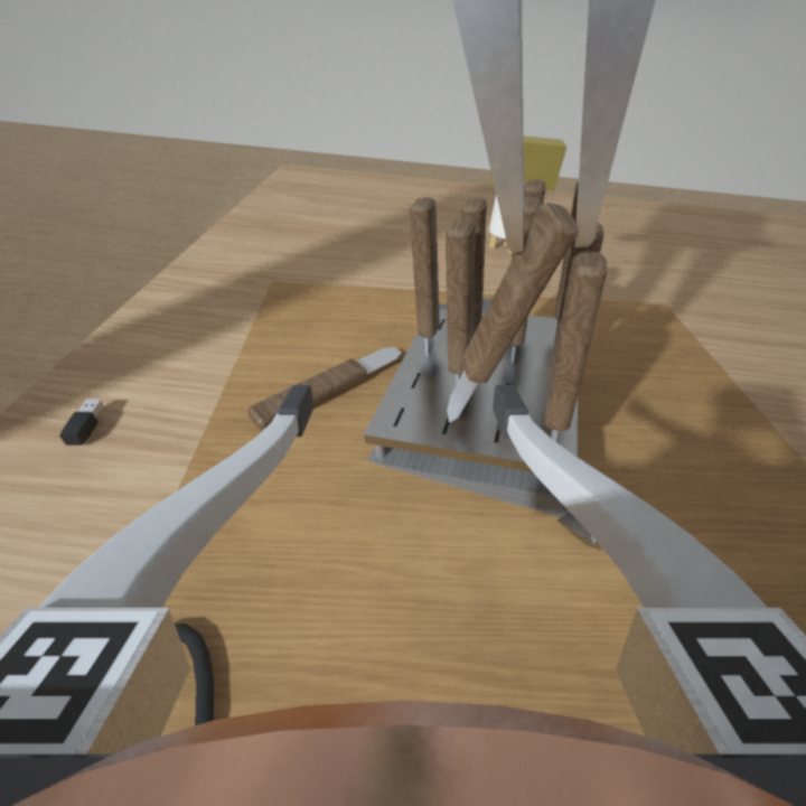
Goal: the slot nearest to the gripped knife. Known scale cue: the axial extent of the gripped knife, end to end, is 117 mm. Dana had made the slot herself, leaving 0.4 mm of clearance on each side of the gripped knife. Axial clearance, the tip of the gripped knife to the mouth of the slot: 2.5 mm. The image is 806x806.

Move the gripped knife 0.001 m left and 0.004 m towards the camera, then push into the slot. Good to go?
No. Swing the gripped knife's back end 20.7 degrees left and 6.6 degrees away from the camera, pivoting on its tip. Roll it 22.9 degrees clockwise, as seen from its back end. Then make that move, and push it straight in.

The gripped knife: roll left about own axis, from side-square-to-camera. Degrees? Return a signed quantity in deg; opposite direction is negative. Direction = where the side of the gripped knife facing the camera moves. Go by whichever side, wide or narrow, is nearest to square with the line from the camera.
-30.4

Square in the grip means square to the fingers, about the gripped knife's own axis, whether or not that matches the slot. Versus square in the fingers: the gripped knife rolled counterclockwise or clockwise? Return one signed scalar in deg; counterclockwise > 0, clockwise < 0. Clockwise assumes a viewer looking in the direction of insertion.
22.4

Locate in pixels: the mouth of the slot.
(447,424)

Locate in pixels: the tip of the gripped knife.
(448,416)

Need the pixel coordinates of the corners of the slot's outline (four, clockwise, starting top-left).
(448,414), (452,414), (445,434), (441,434)

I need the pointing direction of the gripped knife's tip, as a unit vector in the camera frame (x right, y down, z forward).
[-0.27, 0.64, 0.72]

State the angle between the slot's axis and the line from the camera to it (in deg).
46.4 degrees

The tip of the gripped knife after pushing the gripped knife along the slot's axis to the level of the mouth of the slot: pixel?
(448,419)
